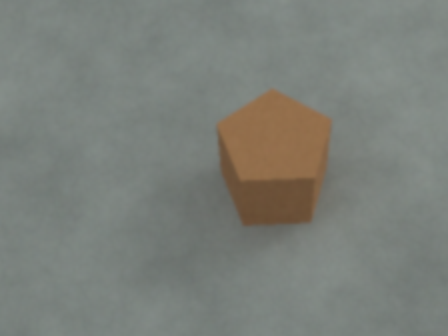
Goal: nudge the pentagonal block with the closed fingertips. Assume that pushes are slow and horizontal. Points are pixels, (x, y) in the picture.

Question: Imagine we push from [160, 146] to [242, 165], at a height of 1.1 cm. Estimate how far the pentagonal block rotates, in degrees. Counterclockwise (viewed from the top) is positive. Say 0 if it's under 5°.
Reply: 0
